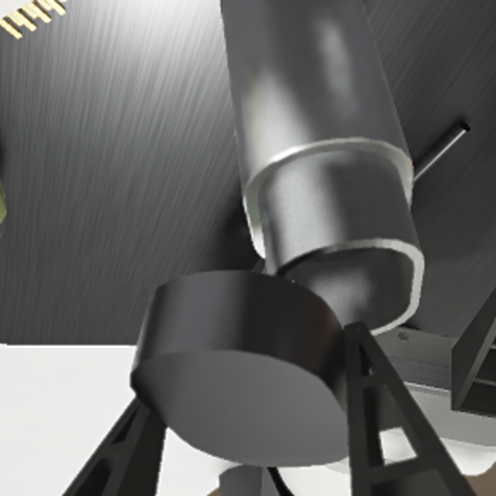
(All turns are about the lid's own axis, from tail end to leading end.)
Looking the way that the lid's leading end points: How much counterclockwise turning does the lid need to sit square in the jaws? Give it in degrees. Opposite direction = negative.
1
